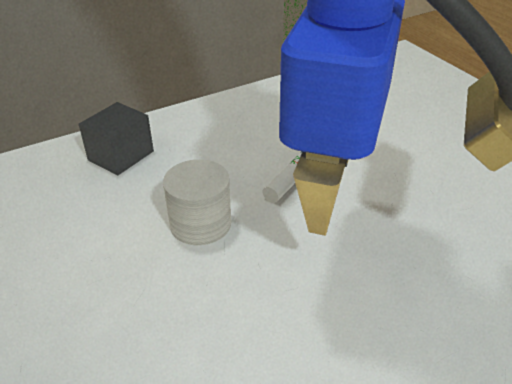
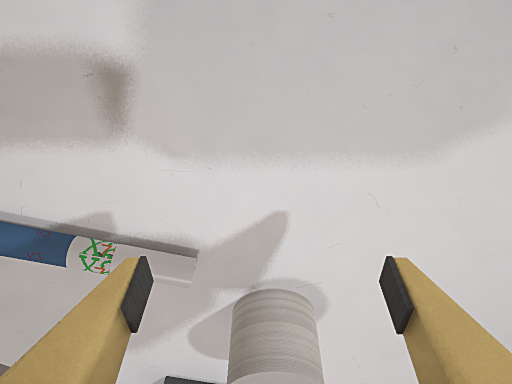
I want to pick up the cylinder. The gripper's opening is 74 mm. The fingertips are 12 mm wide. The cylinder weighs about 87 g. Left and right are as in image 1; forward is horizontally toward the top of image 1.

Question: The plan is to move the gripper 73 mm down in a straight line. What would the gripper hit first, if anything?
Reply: The table
